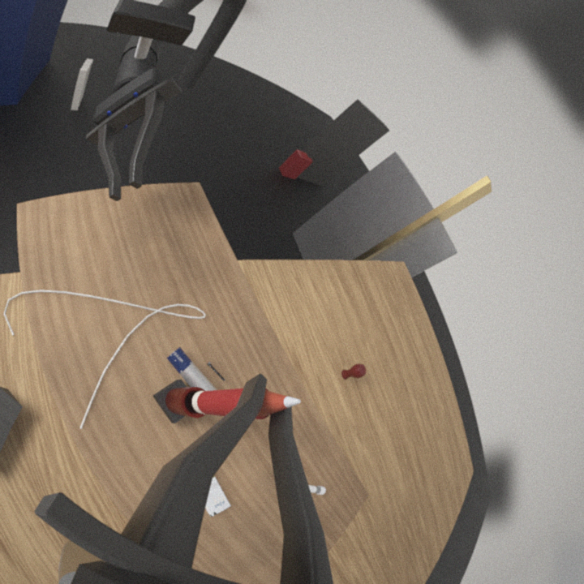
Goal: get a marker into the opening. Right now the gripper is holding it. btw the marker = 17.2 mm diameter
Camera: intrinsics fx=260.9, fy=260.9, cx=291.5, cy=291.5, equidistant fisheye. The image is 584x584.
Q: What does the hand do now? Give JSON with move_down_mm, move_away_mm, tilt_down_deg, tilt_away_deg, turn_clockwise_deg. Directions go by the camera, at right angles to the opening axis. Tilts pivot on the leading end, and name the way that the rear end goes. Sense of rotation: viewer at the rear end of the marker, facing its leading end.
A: {"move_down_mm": 0.3, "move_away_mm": -0.2, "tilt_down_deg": 0, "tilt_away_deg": 0, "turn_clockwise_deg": 0}
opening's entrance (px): (196, 402)
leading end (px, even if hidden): (202, 402)
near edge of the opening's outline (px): (185, 401)
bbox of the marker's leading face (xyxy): [192, 392, 211, 412]
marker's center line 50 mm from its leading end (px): (236, 403)
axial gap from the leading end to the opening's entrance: 11.4 mm
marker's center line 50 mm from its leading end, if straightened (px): (235, 403)
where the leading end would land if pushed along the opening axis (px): (196, 402)
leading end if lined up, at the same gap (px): (202, 402)
